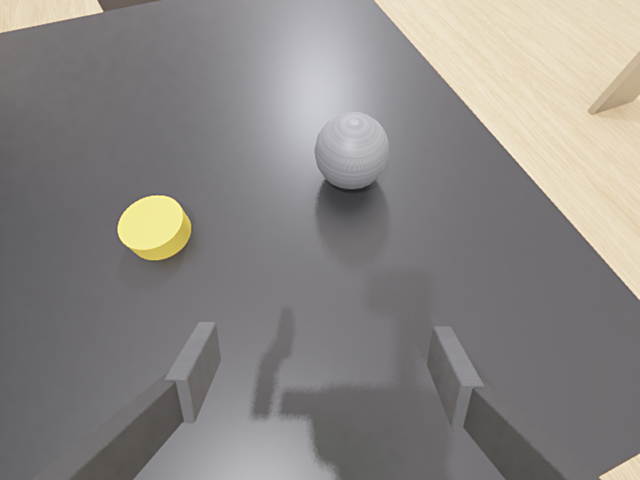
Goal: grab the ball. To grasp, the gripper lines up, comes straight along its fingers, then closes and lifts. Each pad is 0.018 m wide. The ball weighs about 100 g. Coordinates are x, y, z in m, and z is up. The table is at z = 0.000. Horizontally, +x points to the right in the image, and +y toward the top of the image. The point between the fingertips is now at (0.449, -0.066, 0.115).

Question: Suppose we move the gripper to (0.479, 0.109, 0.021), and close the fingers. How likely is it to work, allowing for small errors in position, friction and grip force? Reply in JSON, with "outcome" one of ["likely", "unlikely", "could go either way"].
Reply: {"outcome": "likely"}

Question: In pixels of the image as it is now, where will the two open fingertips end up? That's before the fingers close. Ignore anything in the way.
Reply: (306, 169) and (403, 170)

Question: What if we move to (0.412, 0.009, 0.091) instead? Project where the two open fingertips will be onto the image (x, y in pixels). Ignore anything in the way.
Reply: (188, 223) and (337, 225)

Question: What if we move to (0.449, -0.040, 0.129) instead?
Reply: (219, 275) and (428, 278)

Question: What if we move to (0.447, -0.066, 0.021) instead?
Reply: (255, 367) and (387, 370)

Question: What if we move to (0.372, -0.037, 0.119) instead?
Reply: (61, 276) and (255, 279)

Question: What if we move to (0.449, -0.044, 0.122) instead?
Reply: (221, 289) and (425, 293)

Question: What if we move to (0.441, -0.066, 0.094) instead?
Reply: (215, 350) and (400, 353)

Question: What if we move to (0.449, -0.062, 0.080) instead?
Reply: (238, 348) and (408, 351)

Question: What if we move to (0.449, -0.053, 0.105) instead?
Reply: (228, 319) and (418, 323)
